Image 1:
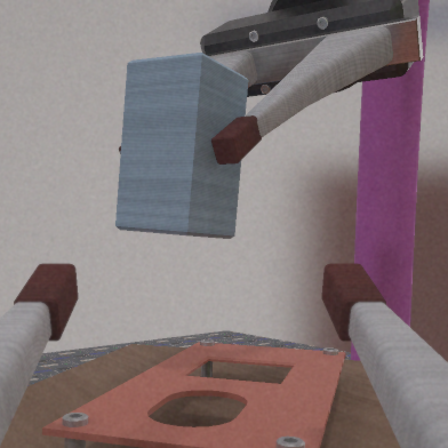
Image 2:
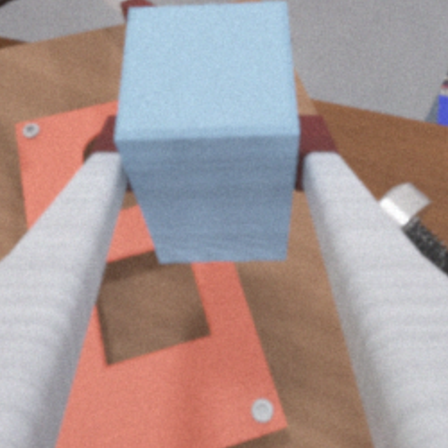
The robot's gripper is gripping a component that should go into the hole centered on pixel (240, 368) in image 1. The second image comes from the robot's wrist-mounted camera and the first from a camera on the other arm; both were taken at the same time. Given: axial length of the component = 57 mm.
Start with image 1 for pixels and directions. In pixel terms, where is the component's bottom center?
(176, 234)
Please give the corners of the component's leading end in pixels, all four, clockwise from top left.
(120, 229), (167, 233), (229, 239), (186, 235)
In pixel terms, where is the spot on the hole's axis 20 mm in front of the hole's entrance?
(242, 310)
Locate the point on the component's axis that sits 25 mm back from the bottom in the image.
(181, 162)
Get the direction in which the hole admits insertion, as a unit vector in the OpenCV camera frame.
[-0.02, 1.00, 0.06]
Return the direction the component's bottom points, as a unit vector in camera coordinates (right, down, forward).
[-0.08, 0.99, 0.07]
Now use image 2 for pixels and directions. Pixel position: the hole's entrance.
(147, 298)
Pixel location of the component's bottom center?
(222, 207)
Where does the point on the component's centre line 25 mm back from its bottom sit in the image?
(216, 156)
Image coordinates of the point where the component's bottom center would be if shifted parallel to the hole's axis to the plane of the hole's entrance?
(221, 274)
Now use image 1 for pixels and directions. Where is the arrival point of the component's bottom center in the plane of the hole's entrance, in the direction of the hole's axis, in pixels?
(173, 363)
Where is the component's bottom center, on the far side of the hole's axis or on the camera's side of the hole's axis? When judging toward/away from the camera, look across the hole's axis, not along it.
far side
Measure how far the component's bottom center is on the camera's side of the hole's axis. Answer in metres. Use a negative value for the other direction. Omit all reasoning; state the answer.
-0.0056
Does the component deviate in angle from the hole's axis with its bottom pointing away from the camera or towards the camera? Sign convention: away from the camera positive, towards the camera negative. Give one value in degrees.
+1
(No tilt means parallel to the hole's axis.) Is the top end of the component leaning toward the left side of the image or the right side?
Right side
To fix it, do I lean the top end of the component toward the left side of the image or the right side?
Left side
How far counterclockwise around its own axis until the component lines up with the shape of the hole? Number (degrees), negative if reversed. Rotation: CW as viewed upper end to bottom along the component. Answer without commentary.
+16
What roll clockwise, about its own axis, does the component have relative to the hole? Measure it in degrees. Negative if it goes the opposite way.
+16
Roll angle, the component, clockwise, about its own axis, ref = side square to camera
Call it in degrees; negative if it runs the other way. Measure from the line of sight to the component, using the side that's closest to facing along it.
+35
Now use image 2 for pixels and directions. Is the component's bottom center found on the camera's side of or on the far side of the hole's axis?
far side
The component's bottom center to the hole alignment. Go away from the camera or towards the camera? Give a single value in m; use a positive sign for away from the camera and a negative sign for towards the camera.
-0.0045
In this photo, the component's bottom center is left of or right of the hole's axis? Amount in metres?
0.0237 m right
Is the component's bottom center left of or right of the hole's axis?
right
